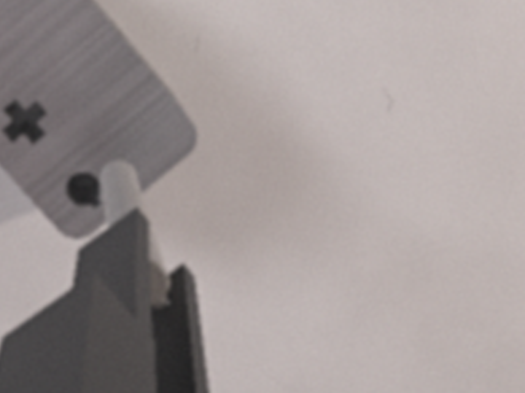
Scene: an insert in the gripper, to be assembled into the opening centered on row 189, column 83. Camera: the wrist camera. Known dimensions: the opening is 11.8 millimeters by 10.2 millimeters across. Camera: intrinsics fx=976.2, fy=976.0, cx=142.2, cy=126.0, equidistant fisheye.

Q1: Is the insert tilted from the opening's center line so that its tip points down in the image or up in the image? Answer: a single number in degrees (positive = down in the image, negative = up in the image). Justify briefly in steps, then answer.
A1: Tip at (117, 177)
30 mm back along its center line: (125, 208)
If it were straight, that would be at (124, 208)
The difference has a component of 0.7 px up in the image
At about 4.07 px/mm, that's 0.7 / 4.07 = 0.2 mm
Its tail end leans asin(0.2 / 30) = 0° that way
=> 0

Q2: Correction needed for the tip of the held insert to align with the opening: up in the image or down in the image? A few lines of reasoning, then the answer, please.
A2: Tip at (117, 177), opening at (83, 189)
Gap along the axis ≈ 17.6 mm
Pushed straight in, it lands at (114, 162)
Its miss has a component of 26.0 px up in the image
Scale that way ≈ 3.41 px/mm
Offset = 26.0 / 3.41 = 7.6 mm
=> Down

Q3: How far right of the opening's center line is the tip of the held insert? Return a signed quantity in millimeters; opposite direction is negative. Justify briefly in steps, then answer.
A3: Tip at (117, 177), opening at (83, 189)
Gap along the axis ≈ 17.6 mm
Pushed straight in, it lands at (114, 162)
Its miss has a component of 31.6 px right
Scale that way ≈ 3.52 px/mm
Offset = 31.6 / 3.52 = 9.0 mm
=> 9.0
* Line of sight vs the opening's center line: 15°
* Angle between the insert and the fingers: 6°
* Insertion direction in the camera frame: [-0.07, -0.19, 0.98]
